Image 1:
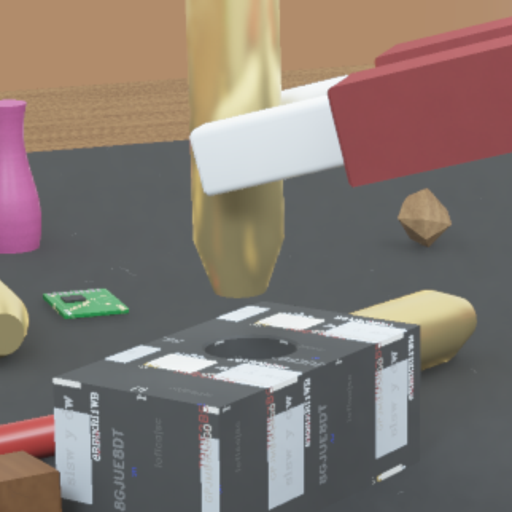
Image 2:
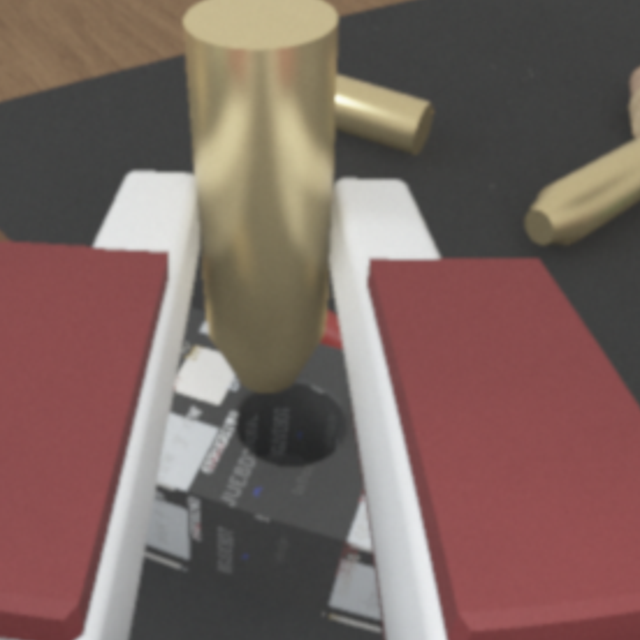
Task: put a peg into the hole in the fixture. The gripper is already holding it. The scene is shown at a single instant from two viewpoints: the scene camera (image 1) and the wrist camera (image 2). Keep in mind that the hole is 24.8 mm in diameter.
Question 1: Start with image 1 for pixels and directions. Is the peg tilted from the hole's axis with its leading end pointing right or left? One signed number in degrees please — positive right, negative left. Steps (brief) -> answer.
Leading end at [240, 290]
50 mm back along its center line: [234, 102]
If it were straight, that would be at [237, 100]
The difference has a component of 2.9 px left
At about 3.92 px/mm, that's 2.9 / 3.92 = 0.7 mm
Its back end leans asin(0.7 / 50) = 1° that way, so its leading end points right
Answer: 1
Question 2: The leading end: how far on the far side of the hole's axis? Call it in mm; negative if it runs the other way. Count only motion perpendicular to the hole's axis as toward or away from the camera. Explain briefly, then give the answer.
Image 1: leading end at [240, 290], hole at [250, 347]
Image 2: leading end at [267, 368], hole at [291, 421]
Let g be the gap along the axis, d the offset away from image 1's camera, and s the offset to the right in image 1
s ≈ -2.6 mm
In image 1 it looks 14.9 mm out along the axis: 0.97 g + 0.26 d = 14.9
In image 2 it looks -6.3 mm across the axis (right is positive): 0.93 d + 0.37 s = -6.3
Solving: g = 16.9 mm, d = -5.7 mm
Answer: -5.7
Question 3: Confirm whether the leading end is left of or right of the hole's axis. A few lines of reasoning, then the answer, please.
Leading end at [240, 290], hole at [250, 347]
Gap along the axis ≈ 16.9 mm
Pushed straight in, it lands at [240, 352]
Its miss has a component of 9.8 px left
Scale that way ≈ 3.78 px/mm
Offset = 9.8 / 3.78 = 2.6 mm
Answer: left
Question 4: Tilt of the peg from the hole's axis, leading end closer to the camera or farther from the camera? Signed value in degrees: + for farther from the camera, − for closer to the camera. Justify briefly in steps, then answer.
If it were straight, the peg would be seen about 76° from end-on
It's seen about 73° from end-on
Its back end leans 76 - 73 = 3° closer to the camera, so its leading end points farther from the camera
Answer: 3
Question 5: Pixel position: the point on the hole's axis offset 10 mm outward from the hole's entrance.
[250, 310]
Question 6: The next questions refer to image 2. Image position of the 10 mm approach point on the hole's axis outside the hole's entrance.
[294, 393]
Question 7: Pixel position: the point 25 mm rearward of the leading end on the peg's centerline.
[266, 281]
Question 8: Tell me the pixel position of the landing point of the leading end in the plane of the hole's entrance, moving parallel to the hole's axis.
[263, 417]
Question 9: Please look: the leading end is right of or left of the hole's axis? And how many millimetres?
6.3 mm left
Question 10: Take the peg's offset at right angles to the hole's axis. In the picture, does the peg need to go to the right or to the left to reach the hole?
It needs to go to the right.
